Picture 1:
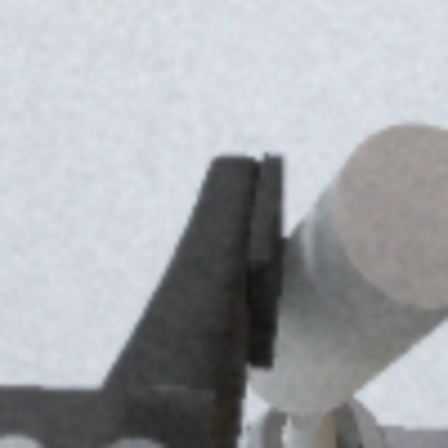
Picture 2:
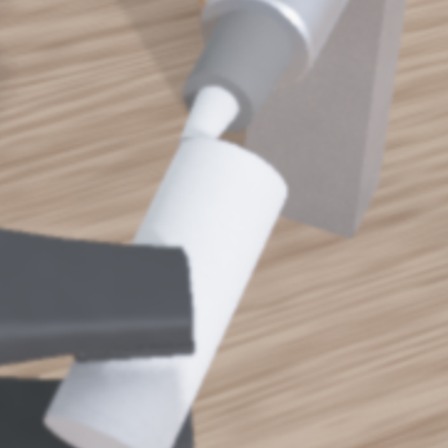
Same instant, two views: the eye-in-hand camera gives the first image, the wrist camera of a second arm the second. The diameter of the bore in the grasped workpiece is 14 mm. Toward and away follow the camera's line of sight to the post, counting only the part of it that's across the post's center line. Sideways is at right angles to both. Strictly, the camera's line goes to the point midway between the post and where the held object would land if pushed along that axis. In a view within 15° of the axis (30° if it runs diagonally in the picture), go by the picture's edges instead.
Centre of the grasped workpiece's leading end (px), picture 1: [303, 338]
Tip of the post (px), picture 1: [306, 414]
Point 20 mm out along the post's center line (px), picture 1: [299, 364]
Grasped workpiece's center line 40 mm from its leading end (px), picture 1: [409, 228]
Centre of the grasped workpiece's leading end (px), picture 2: [233, 170]
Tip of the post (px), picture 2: [191, 146]
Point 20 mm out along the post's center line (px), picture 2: [134, 241]
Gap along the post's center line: 3 mm
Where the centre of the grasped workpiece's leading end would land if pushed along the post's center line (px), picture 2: [240, 158]
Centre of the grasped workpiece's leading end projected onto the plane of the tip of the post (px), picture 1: [303, 344]

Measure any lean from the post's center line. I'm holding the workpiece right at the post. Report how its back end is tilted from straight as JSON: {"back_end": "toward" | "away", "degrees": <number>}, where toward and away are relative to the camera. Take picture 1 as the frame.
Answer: {"back_end": "toward", "degrees": 5}

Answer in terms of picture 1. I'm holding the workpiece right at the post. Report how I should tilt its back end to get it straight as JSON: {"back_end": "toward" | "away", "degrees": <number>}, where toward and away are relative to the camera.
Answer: {"back_end": "away", "degrees": 5}

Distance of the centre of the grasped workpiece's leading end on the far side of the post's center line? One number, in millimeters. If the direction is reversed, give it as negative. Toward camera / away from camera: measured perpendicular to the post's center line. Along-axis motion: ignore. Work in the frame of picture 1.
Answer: +8

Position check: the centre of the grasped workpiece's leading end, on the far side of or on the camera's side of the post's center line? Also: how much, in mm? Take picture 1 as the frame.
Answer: Far side, 8 mm

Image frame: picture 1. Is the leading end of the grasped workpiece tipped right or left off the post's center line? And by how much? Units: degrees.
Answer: Left, 16°

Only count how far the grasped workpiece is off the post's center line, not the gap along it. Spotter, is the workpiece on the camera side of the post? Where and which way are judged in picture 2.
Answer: Yes

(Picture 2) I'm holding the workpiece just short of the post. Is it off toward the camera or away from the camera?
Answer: It's off toward the camera.
